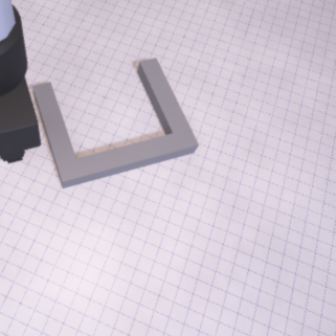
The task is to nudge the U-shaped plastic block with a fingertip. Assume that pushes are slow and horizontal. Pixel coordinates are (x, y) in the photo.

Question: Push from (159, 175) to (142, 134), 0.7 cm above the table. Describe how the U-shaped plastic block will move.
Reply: It slides, and turns counterclockwise by about 15° (seen from above).

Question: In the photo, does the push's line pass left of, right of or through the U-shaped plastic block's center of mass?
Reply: Right of it

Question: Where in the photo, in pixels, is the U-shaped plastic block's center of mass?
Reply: (116, 130)
